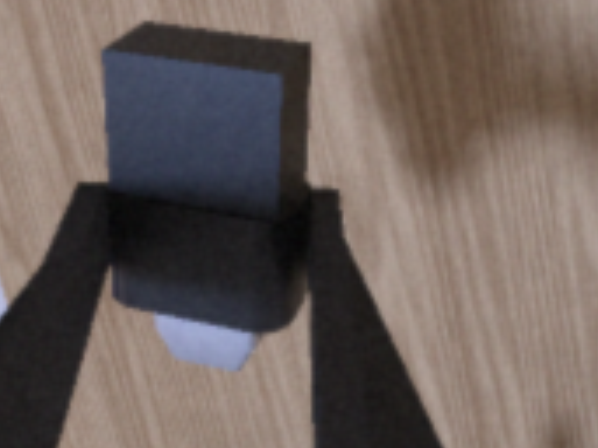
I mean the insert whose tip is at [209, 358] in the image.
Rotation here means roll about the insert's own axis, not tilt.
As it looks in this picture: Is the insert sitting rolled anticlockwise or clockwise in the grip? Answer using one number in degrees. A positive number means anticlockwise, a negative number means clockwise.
-18

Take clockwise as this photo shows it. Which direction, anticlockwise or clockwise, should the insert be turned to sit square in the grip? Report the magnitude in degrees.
18° anticlockwise

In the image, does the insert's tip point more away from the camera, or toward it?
away
